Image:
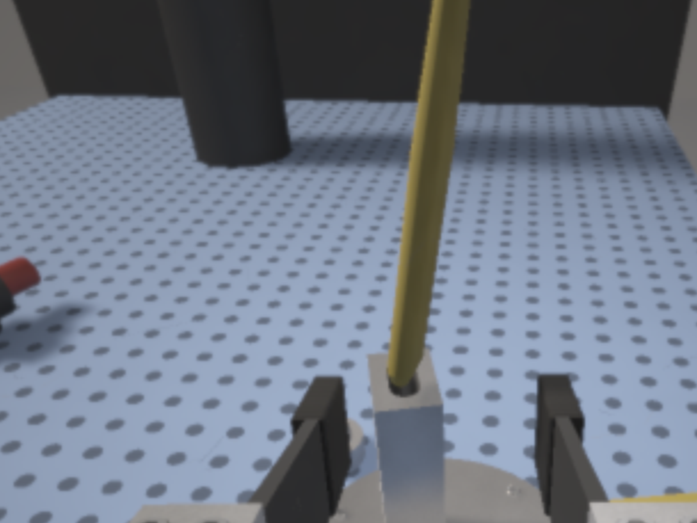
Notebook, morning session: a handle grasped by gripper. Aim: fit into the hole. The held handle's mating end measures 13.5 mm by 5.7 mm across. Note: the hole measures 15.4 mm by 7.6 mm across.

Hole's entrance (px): [403, 378]
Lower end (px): [403, 377]
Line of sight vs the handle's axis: 55.9°
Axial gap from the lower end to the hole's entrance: 4.5 mm
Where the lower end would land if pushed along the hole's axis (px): [404, 392]
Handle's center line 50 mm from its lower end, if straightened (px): [390, 158]
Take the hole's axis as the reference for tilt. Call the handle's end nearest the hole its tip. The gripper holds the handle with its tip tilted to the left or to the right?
The tip is tilted to the left.
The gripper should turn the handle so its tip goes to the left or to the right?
So the tip goes to the right.
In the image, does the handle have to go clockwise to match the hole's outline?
No.
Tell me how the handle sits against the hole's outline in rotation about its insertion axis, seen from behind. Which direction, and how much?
Clockwise, 26.9 degrees
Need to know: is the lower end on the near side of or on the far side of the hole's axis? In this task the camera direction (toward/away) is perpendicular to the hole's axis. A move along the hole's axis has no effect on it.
Near side
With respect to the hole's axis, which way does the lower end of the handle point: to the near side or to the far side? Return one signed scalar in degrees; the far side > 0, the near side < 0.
-1.4
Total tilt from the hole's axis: 9.1°
